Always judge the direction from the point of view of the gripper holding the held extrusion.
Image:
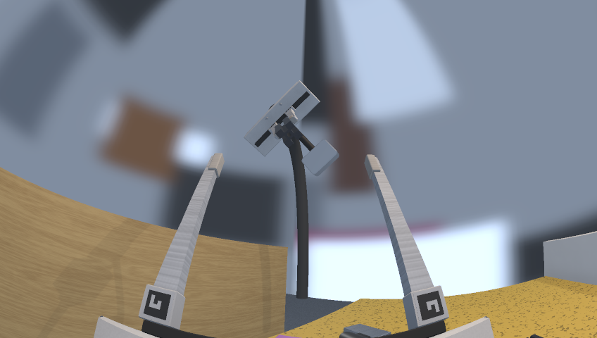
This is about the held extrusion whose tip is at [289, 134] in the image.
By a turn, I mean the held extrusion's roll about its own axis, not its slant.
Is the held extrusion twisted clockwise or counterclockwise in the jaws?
counterclockwise
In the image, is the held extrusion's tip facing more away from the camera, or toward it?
toward
